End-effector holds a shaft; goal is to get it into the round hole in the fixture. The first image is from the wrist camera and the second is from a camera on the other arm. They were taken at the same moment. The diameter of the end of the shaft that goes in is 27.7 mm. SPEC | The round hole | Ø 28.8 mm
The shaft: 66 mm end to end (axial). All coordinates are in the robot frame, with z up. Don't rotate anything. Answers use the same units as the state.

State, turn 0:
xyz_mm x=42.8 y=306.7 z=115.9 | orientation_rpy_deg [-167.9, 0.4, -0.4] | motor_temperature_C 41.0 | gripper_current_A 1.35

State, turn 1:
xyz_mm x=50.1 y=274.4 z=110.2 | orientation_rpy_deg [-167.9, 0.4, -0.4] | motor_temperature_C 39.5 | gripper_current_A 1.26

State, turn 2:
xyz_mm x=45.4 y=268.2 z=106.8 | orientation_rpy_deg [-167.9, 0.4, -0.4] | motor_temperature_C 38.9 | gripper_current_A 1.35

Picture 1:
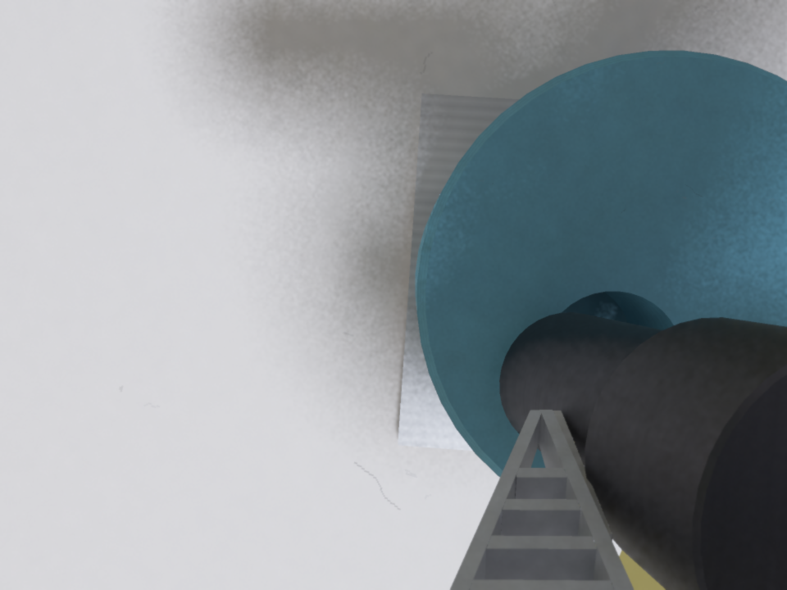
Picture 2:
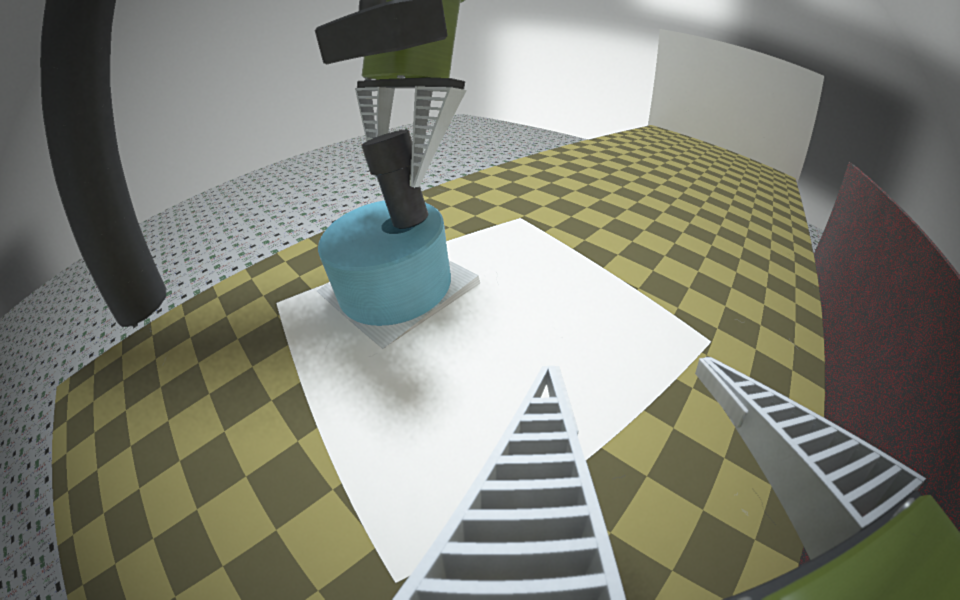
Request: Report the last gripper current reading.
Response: 1.35 A
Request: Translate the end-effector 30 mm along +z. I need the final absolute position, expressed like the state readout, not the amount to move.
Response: x=45.4 y=268.2 z=136.8
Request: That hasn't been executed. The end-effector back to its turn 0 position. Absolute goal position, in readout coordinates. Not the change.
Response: x=42.8 y=306.7 z=115.9
